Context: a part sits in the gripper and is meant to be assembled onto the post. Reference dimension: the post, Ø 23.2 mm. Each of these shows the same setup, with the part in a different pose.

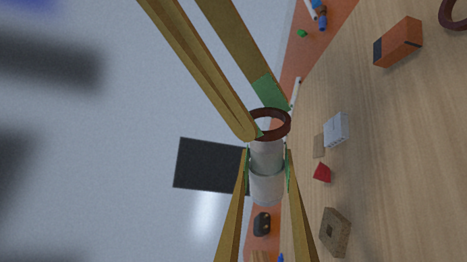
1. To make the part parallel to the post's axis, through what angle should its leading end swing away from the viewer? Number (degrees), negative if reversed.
1
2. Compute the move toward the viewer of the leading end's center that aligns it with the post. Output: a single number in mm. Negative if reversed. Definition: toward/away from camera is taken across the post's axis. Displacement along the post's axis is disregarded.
0
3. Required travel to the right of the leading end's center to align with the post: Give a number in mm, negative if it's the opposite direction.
0
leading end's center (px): (266, 126)
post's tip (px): (266, 142)
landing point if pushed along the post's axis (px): (266, 143)
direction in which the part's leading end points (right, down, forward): [0.04, 0.81, 0.59]

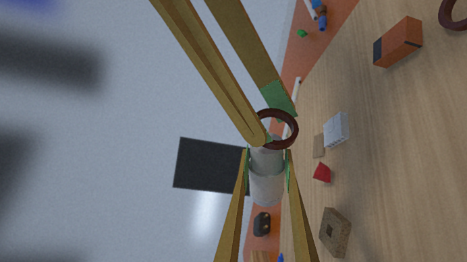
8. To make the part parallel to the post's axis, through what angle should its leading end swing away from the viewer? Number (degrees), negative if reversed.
-13
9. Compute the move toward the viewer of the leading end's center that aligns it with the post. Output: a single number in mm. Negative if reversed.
3
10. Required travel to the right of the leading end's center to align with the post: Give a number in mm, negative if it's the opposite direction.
-4
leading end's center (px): (273, 130)
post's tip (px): (266, 142)
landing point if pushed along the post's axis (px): (273, 140)
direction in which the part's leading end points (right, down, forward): [-0.17, 0.62, 0.77]

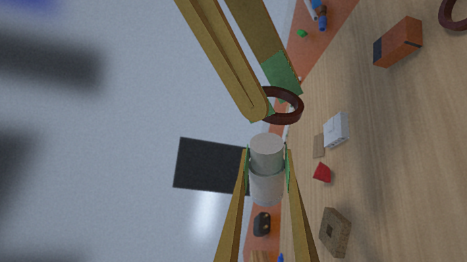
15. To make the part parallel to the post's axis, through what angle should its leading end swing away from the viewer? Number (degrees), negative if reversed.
-3
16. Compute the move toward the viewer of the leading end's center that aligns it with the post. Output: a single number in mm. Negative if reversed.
-4
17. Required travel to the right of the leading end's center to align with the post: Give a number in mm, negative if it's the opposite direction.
-5
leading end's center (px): (275, 108)
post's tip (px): (266, 142)
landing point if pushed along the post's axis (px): (274, 146)
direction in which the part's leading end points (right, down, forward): [-0.19, 0.74, 0.64]

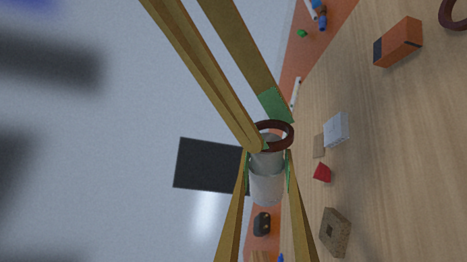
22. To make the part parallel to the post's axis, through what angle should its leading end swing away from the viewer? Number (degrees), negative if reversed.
4
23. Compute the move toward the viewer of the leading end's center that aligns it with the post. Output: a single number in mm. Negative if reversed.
1
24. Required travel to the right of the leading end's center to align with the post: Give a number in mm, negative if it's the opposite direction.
-2
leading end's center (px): (270, 138)
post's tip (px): (266, 142)
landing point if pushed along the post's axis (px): (270, 142)
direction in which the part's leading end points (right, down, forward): [0.04, 0.83, 0.55]

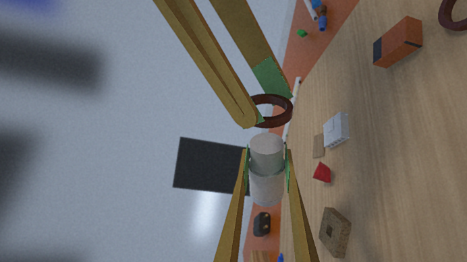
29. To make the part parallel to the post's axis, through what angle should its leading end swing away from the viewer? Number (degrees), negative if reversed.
0
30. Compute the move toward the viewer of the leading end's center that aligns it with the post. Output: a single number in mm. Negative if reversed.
0
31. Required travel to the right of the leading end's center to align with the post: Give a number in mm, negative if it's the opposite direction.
0
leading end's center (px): (266, 113)
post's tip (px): (266, 142)
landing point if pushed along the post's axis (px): (266, 142)
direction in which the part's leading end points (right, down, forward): [0.00, 0.79, 0.61]

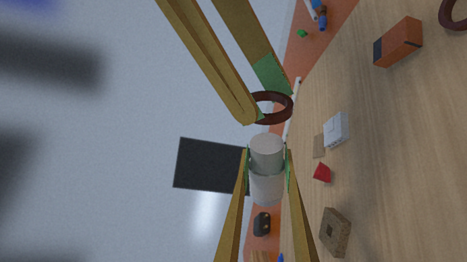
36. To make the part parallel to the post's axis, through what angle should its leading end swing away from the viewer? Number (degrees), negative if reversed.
0
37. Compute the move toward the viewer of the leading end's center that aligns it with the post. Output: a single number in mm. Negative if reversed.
0
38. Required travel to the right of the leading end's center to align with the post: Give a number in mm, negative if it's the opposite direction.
0
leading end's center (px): (266, 110)
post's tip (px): (266, 142)
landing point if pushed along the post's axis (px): (266, 142)
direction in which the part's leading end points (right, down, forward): [-0.01, 0.79, 0.61]

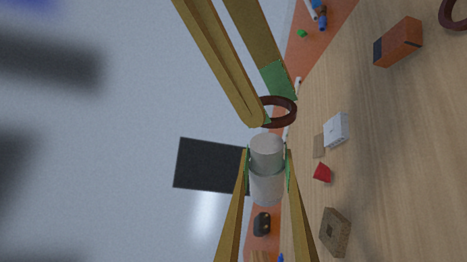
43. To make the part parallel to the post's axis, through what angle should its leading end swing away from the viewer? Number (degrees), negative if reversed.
0
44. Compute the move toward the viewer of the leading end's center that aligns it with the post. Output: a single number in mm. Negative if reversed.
4
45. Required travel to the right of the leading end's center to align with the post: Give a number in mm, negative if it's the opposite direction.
-3
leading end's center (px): (271, 114)
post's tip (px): (266, 142)
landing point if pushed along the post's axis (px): (271, 138)
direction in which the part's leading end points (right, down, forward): [0.00, 0.79, 0.61]

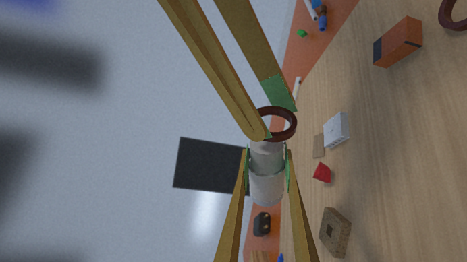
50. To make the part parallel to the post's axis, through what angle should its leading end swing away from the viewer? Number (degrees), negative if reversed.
-5
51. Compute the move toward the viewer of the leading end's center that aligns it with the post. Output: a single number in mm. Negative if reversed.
6
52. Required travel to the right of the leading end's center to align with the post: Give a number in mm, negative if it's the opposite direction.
-4
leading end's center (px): (272, 126)
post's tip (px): (266, 142)
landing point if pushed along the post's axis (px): (272, 137)
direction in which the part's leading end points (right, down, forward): [-0.04, 0.73, 0.68]
